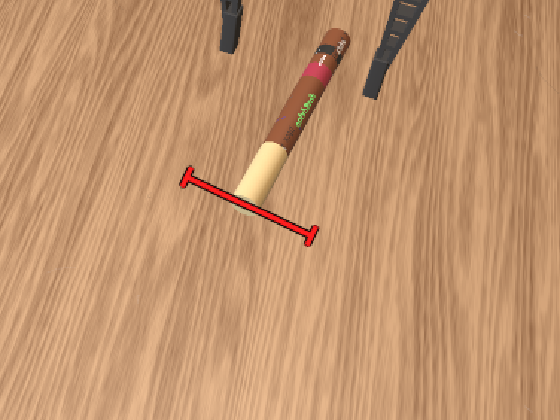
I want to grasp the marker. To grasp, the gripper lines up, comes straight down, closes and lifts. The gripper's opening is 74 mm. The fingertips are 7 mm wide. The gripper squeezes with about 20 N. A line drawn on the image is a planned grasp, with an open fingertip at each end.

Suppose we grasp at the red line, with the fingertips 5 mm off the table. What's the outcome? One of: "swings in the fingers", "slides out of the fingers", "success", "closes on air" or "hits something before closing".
success
